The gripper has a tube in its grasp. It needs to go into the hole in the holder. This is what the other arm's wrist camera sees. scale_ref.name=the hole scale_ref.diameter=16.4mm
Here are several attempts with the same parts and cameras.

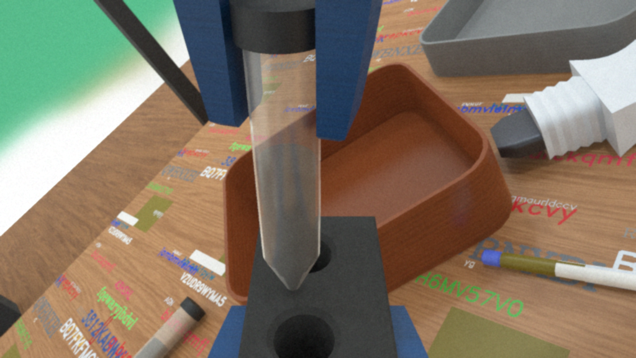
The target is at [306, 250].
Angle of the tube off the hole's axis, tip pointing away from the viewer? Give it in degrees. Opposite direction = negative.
0
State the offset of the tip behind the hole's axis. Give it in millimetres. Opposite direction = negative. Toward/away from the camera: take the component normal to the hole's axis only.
-16
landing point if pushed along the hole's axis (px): [293, 289]
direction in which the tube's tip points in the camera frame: [0.00, 0.82, 0.58]
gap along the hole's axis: 2 mm

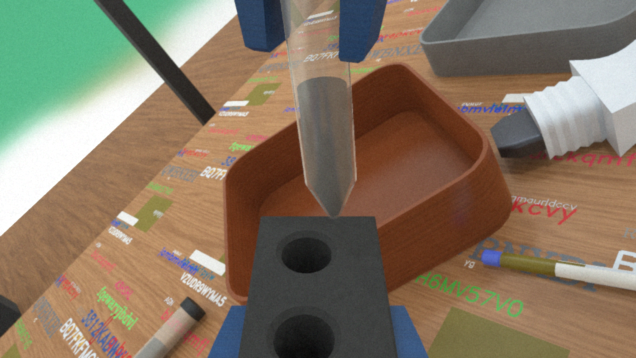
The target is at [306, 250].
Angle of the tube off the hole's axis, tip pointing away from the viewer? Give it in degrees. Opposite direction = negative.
-1
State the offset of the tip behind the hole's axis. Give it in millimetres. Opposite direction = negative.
6
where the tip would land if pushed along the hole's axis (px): [333, 238]
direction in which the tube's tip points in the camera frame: [0.10, 0.83, 0.56]
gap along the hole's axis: 10 mm

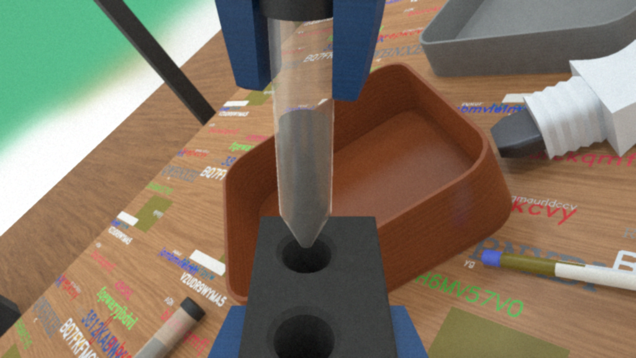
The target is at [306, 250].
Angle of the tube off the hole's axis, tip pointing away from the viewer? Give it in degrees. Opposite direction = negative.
0
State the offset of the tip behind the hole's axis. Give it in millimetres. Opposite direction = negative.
0
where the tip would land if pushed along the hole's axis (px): [306, 250]
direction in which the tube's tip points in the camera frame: [0.00, 0.82, 0.58]
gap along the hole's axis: 3 mm
